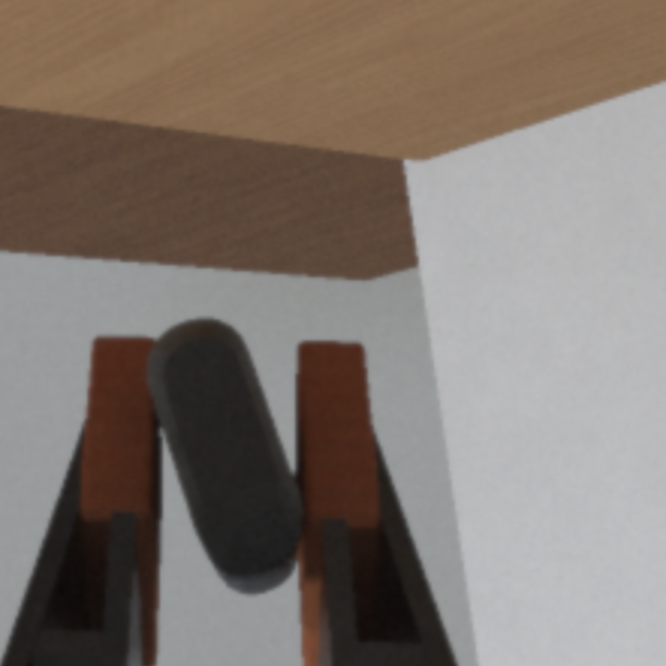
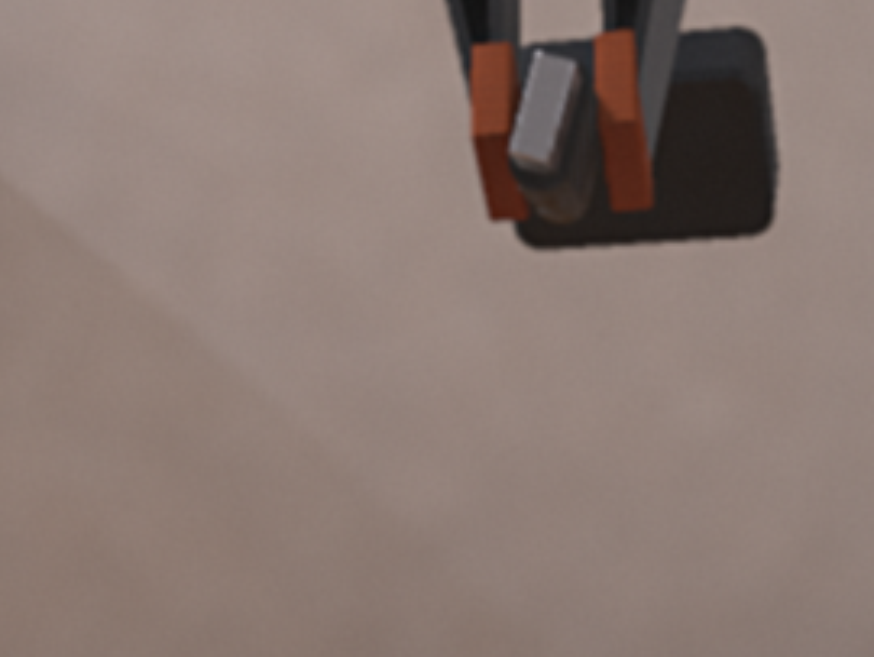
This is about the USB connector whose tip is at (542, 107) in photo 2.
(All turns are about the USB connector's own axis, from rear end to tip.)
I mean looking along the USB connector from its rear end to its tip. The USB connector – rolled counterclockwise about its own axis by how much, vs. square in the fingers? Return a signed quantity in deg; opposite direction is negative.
20
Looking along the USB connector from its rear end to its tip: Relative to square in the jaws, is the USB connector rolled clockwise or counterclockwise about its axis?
counterclockwise
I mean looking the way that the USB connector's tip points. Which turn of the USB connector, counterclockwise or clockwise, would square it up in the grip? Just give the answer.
clockwise
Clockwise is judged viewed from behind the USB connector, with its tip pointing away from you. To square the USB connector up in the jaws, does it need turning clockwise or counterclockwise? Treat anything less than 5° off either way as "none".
clockwise
